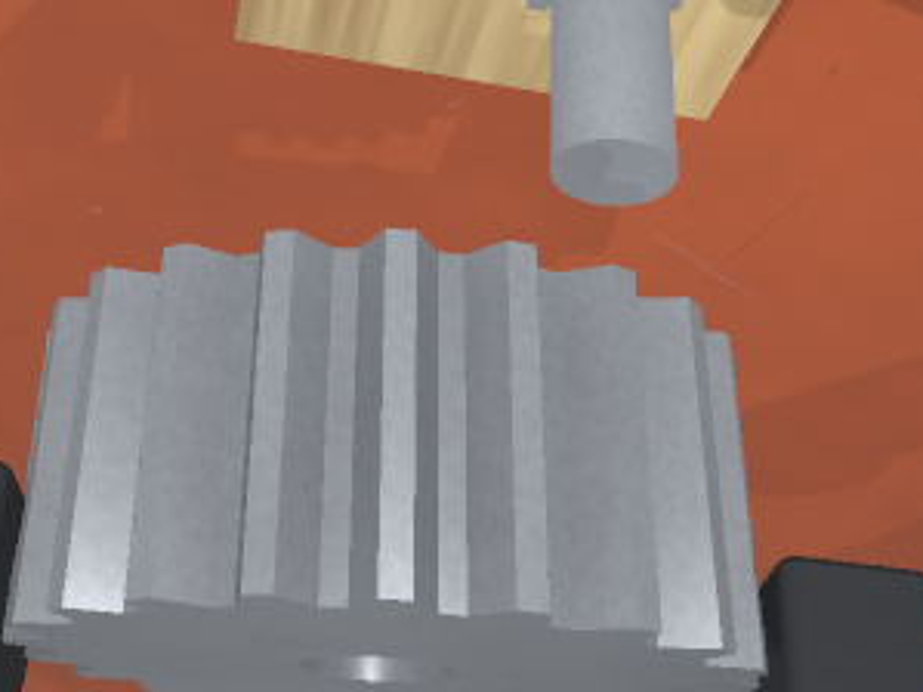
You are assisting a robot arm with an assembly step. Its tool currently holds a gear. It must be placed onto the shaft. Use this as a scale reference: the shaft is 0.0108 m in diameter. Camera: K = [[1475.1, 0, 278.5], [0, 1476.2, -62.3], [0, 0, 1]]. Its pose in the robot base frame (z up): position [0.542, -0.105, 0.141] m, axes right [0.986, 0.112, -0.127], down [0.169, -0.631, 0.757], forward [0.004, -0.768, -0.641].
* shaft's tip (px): (613, 173)
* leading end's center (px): (384, 361)
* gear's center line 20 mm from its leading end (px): (378, 649)
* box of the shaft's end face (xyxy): [550, 138, 678, 205]
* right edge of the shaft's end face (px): (677, 176)
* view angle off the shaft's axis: 58 degrees
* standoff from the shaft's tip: 21.1 mm
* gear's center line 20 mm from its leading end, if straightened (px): (360, 639)
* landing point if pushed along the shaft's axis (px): (404, 129)
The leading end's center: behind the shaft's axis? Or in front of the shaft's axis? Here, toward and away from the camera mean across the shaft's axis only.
in front
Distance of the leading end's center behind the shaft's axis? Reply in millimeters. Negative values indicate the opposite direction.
-5.2
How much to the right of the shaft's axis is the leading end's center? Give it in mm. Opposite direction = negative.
-17.9
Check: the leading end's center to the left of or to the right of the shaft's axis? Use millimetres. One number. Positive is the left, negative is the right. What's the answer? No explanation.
17.9
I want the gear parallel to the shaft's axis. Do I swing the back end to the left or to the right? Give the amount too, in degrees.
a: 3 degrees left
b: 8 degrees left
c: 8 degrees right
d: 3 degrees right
a
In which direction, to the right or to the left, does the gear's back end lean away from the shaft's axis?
right
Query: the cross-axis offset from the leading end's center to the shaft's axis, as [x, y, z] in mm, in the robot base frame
[18.6, -1.3, 0.0]
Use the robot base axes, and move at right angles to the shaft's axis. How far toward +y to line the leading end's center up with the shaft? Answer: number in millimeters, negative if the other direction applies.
-1.3
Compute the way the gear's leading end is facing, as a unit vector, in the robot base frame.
[-0.08, 0.10, -0.99]
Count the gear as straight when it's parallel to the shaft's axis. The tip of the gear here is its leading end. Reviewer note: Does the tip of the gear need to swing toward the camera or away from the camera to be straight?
The tip needs to swing 7° away from the camera.
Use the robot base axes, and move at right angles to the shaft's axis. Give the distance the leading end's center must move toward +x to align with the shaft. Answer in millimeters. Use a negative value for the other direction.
18.6
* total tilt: 7 degrees
